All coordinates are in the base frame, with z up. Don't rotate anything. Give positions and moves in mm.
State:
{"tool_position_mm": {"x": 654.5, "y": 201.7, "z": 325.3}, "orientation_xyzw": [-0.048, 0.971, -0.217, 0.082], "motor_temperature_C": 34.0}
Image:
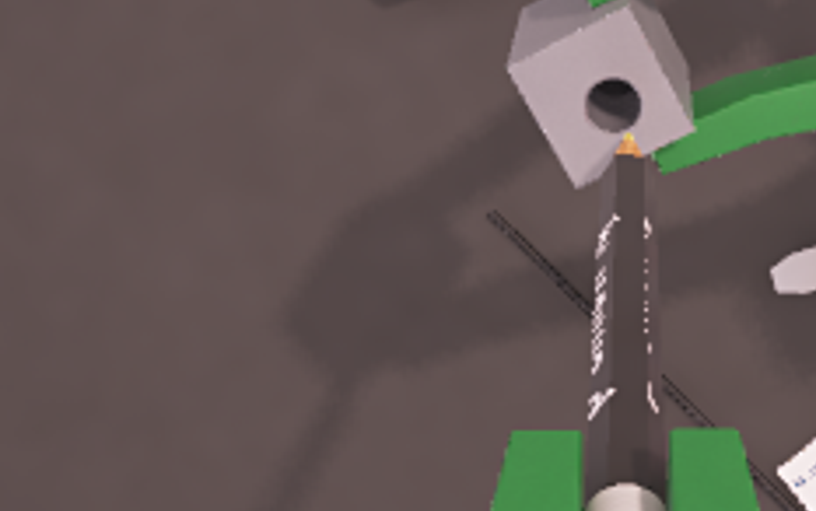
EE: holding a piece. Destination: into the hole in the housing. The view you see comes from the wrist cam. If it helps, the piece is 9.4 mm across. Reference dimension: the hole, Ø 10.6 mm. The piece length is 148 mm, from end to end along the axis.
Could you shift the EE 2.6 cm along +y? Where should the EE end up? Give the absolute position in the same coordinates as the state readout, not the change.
{"x": 654.5, "y": 227.7, "z": 325.3}
